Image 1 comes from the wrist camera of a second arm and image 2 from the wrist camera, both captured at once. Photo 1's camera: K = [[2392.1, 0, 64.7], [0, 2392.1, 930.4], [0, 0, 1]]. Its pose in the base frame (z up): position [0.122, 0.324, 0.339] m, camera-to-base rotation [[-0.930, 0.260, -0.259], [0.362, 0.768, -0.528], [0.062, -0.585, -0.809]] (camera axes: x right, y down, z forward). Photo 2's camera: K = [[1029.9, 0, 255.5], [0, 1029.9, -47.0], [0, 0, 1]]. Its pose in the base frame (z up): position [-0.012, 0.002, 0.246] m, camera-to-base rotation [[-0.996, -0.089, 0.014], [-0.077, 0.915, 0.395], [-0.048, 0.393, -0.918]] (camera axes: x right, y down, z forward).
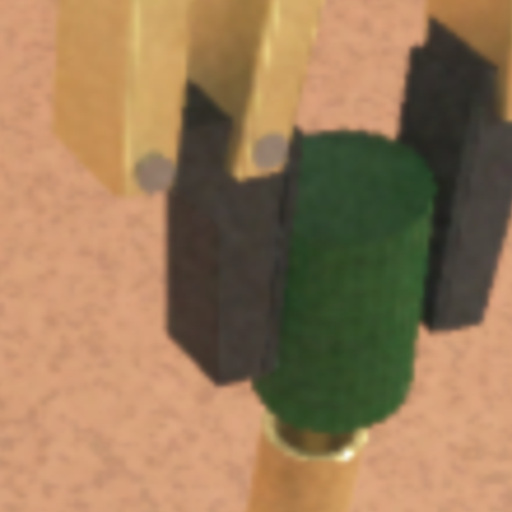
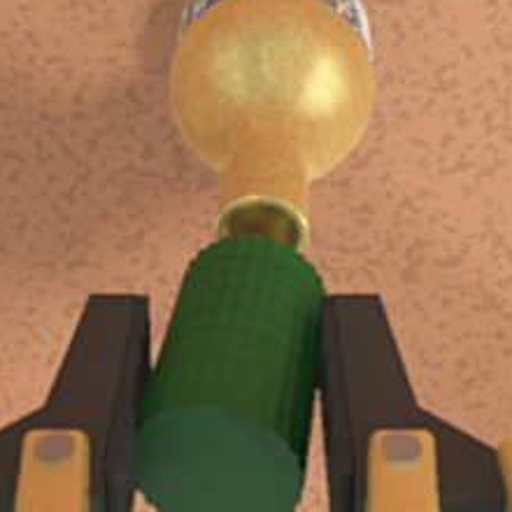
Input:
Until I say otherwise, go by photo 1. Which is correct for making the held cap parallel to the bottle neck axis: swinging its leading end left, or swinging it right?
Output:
left
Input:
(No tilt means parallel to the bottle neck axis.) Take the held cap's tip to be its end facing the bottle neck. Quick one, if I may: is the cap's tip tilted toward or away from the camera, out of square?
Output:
Away
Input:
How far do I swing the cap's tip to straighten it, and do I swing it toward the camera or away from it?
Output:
3°, toward the camera
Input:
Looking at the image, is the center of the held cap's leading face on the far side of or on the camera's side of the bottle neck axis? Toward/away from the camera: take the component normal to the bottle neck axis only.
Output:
camera's side
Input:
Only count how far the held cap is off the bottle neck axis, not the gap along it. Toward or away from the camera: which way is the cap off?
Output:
Toward the camera
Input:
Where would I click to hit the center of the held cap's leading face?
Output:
[331, 376]
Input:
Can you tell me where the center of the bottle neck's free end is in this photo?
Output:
[314, 423]
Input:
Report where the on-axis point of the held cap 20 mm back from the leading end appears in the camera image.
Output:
[340, 259]
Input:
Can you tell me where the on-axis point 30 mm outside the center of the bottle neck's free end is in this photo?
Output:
[348, 246]
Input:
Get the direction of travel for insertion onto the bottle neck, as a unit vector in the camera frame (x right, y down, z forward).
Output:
[-0.06, 0.58, 0.81]
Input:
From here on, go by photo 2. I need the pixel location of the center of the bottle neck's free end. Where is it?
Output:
[261, 235]
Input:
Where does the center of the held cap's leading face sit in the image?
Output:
[254, 294]
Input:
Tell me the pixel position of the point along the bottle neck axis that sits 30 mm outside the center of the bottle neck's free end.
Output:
[251, 383]
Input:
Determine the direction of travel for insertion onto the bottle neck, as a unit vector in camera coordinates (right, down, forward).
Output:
[0.05, -0.39, 0.92]
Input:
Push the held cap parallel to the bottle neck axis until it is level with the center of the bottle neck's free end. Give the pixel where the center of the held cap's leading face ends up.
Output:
[257, 248]
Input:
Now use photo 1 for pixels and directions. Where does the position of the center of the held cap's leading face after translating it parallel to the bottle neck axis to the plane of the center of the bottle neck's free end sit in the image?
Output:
[319, 435]
